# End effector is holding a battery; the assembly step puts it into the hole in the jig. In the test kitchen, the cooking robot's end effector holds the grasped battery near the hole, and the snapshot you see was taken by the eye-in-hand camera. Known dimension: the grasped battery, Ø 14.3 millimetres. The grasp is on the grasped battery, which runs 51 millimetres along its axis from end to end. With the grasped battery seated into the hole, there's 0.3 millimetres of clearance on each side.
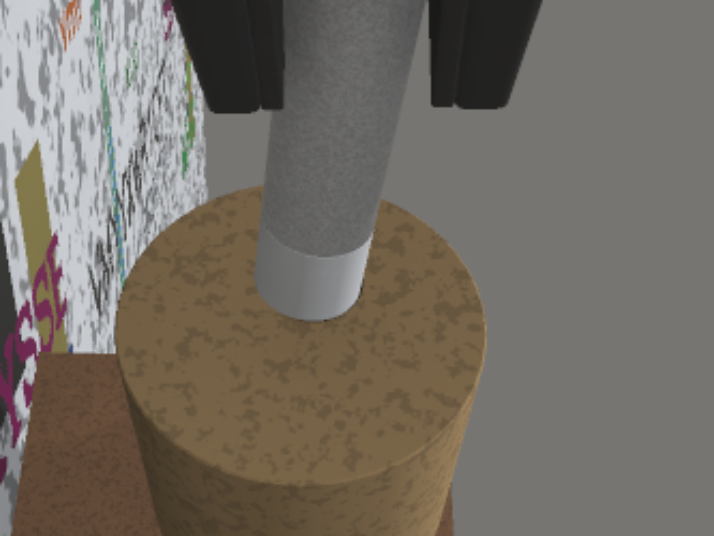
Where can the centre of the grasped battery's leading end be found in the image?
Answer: [307, 282]
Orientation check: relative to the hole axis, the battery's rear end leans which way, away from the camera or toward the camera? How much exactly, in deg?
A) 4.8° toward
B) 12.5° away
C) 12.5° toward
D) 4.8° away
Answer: D
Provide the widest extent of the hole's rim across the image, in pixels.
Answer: 103 px
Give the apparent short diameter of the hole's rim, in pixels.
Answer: 81 px
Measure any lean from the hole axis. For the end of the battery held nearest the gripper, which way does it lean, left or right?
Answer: right
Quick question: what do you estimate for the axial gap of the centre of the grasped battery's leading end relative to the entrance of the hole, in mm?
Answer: 8.6 mm
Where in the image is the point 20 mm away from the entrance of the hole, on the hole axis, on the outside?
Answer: [314, 180]
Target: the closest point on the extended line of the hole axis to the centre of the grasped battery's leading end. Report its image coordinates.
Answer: [313, 240]
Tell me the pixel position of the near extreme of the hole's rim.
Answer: [310, 322]
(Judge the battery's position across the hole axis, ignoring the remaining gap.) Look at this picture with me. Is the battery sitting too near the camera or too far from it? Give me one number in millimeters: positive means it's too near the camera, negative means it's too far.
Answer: +7.2 mm
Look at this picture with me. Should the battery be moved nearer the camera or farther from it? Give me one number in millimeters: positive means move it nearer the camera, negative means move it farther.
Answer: -7.2 mm
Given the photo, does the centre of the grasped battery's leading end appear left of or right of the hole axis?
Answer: left
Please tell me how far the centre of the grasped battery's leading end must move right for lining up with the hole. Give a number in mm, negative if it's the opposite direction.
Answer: 0.7
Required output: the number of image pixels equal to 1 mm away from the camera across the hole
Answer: 5.5
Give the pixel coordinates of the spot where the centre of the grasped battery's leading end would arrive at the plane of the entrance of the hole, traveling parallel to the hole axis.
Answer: [306, 321]
